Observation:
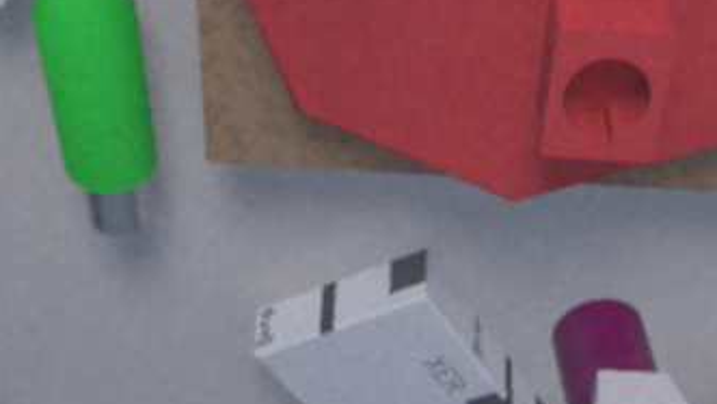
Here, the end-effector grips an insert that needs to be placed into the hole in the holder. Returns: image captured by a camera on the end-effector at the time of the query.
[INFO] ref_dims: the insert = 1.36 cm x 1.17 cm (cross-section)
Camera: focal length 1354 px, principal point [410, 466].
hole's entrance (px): [606, 98]
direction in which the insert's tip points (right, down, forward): [-0.09, -0.74, 0.67]
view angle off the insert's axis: 44 degrees
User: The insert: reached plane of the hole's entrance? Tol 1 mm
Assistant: no
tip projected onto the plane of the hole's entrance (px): [575, 159]
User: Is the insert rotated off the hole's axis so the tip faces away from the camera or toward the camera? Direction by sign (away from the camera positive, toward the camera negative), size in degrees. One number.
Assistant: -2
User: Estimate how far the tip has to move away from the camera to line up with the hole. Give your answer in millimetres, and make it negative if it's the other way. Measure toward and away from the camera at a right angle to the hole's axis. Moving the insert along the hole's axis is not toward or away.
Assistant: -9
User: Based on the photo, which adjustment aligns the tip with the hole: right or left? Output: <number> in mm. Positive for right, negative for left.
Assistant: 6
